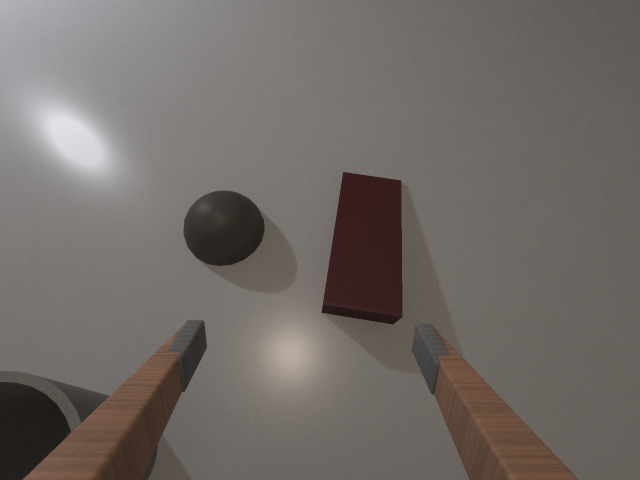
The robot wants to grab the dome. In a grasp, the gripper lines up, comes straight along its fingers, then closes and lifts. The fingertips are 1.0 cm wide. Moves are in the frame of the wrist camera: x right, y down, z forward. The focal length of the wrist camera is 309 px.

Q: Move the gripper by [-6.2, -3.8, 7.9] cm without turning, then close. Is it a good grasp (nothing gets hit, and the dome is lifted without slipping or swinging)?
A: No.
